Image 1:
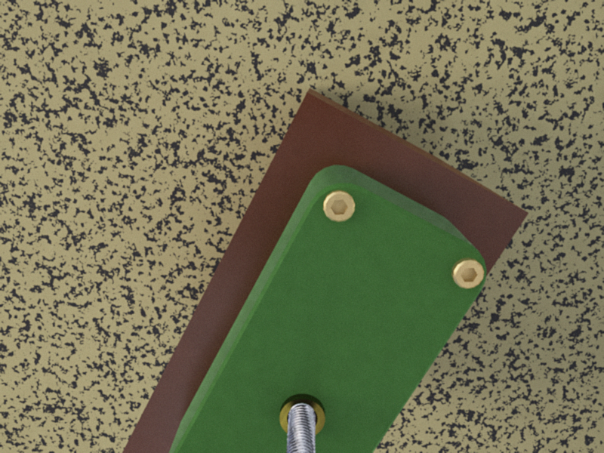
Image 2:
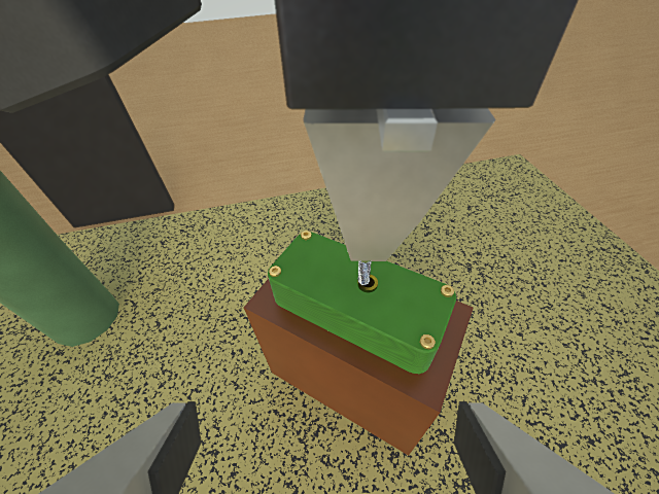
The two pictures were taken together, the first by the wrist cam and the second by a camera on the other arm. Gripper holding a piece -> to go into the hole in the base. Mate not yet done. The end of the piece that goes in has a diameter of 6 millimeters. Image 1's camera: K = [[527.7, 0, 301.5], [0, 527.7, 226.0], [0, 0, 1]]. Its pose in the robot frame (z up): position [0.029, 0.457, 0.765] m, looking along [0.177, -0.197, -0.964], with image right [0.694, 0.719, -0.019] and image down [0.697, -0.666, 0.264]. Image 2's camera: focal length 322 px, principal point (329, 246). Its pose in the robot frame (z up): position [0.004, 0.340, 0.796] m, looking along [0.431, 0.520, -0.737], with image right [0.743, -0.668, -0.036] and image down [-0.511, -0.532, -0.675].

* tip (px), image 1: (302, 413)
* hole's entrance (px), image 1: (302, 418)
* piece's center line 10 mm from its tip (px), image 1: (301, 443)
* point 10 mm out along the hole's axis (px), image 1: (301, 448)
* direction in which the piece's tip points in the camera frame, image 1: [0.02, -0.26, 0.96]
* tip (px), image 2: (363, 280)
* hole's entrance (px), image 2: (367, 282)
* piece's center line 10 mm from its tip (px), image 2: (364, 268)
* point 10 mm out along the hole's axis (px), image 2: (368, 270)
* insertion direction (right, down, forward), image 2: [0.04, 0.67, 0.74]
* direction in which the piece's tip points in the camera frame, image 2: [0.04, 0.67, 0.74]
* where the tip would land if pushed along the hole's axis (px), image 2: (363, 282)
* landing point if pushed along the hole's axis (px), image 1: (302, 410)

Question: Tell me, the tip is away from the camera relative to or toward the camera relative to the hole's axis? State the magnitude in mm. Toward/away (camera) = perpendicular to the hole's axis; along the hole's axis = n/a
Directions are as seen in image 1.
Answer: 2.2 mm toward
